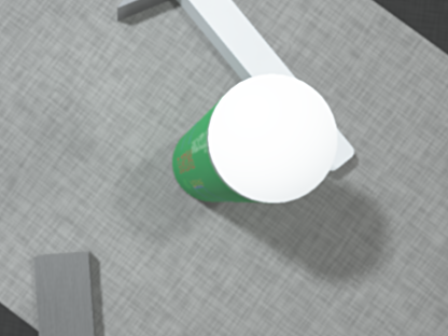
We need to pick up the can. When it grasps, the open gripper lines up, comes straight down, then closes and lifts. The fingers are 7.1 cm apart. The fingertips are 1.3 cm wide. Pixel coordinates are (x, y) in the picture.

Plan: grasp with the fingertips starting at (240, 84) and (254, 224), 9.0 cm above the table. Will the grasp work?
Yes.
